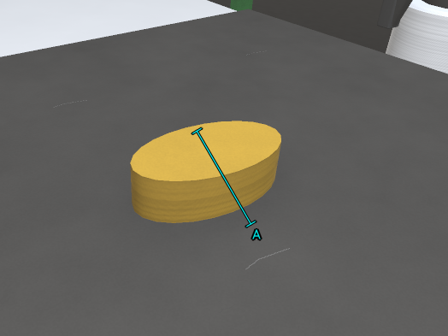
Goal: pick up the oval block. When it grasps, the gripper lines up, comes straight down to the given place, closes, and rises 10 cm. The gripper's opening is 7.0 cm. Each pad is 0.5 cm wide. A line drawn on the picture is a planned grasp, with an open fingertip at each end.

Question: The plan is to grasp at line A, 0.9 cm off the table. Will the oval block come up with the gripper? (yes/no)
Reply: yes
